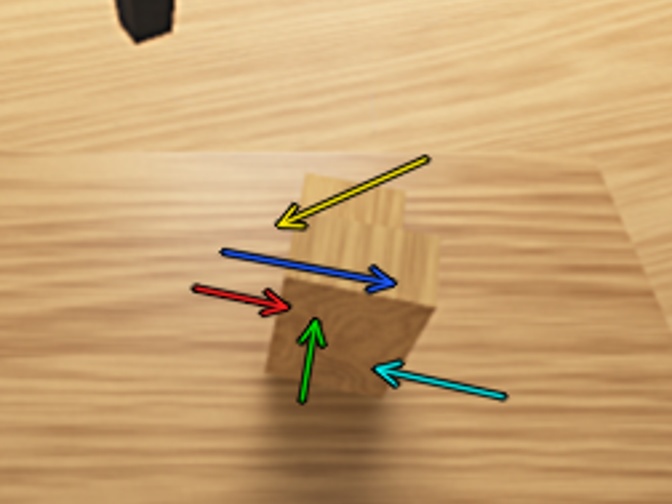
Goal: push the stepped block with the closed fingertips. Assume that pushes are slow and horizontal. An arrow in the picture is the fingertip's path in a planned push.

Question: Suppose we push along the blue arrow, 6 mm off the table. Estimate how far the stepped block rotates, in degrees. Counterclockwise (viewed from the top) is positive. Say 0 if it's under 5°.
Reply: -59
